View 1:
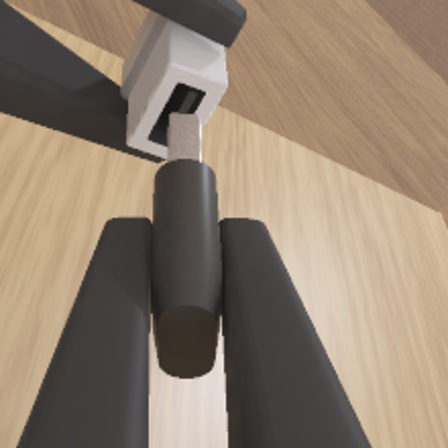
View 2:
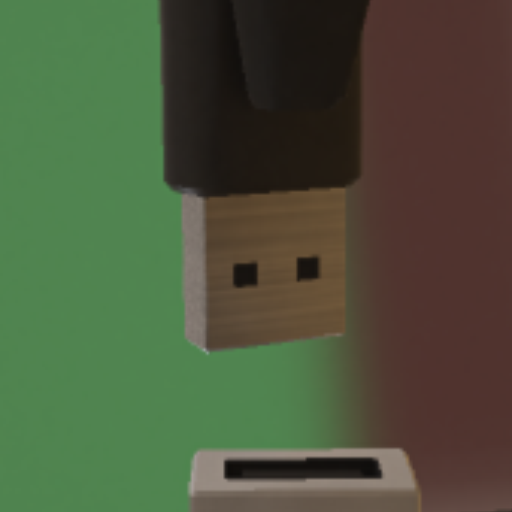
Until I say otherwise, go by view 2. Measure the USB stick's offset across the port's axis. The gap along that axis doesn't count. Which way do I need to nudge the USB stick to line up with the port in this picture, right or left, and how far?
Right, 2.9 mm
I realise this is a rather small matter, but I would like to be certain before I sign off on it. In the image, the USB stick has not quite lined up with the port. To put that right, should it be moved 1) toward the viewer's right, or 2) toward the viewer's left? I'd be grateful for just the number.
1
